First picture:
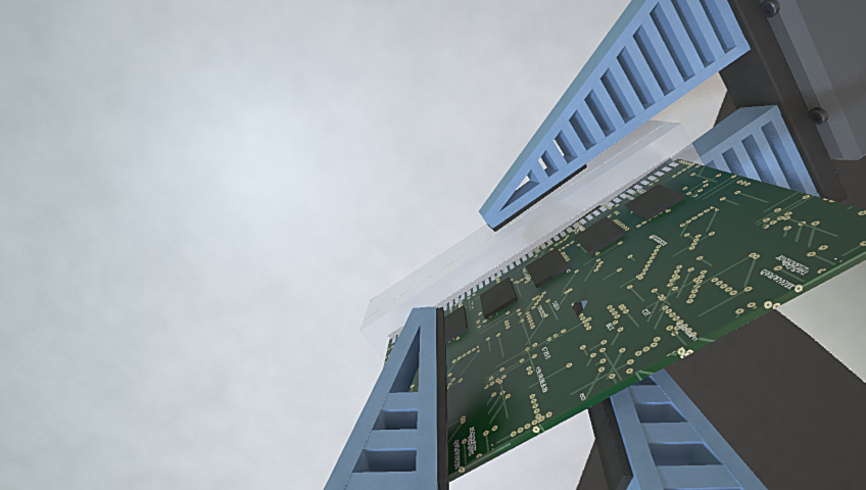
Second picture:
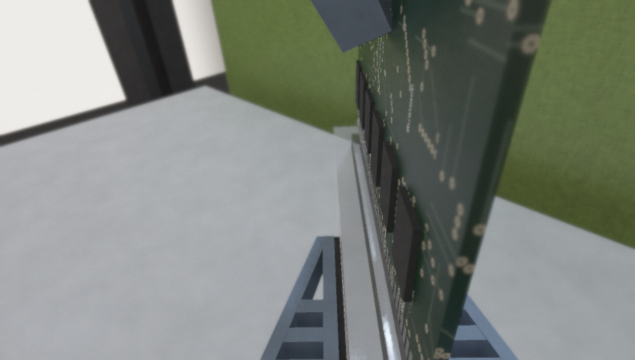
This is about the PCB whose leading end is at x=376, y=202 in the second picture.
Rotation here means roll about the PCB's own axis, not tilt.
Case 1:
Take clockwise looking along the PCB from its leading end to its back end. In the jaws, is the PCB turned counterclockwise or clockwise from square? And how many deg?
clockwise, 32 deg
